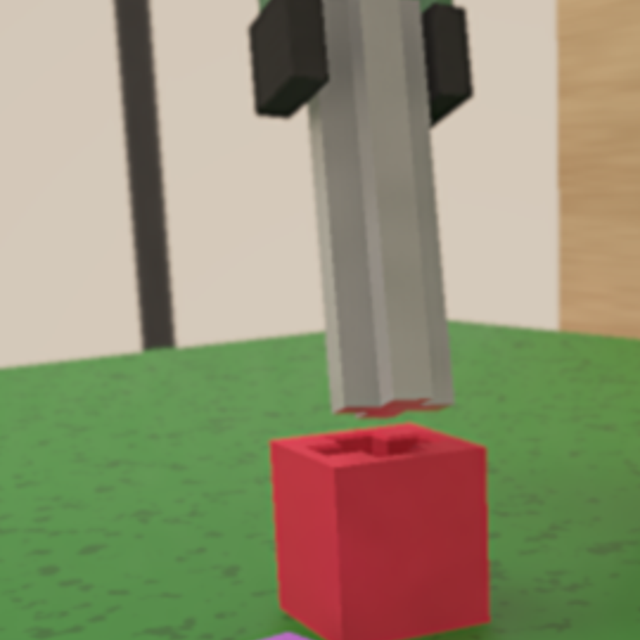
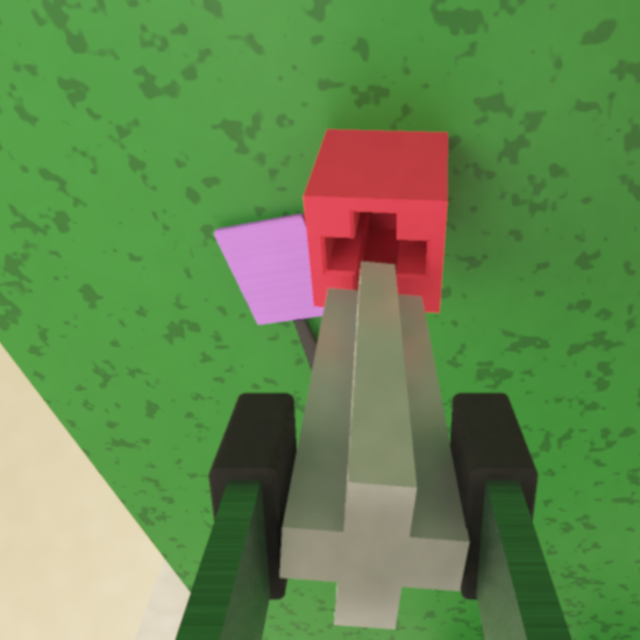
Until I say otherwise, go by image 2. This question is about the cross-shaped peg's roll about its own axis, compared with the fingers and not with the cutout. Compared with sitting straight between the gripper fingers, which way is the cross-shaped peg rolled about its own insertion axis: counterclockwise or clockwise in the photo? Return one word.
clockwise
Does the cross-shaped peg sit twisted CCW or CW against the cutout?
It sits twisted 6° CW.
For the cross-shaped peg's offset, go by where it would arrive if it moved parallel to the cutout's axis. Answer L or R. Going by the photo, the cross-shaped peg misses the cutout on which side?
R
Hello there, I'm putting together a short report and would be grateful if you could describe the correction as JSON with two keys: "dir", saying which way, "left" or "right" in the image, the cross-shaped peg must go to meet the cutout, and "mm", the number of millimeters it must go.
{"dir": "left", "mm": 1}
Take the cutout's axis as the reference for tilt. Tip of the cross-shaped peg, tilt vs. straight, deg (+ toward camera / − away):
-18°
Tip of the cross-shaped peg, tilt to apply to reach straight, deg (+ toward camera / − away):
18°
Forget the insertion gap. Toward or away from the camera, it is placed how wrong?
Too far away from the camera
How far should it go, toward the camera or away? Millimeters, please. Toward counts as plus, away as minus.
+9 mm
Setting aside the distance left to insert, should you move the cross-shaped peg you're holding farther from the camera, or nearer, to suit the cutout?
Nearer
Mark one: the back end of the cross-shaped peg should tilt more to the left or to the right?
left
